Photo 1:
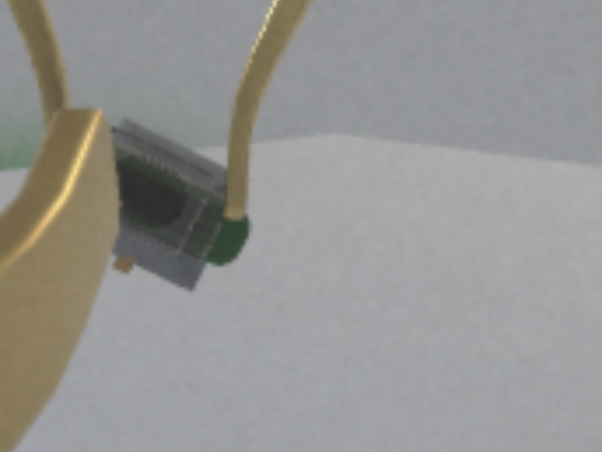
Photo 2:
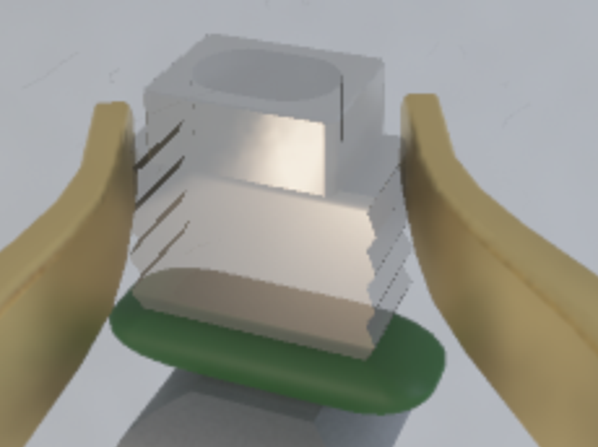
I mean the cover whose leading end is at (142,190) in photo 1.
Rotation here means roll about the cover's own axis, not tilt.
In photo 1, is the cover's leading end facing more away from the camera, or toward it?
Toward

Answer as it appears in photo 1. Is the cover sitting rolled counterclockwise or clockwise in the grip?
Clockwise
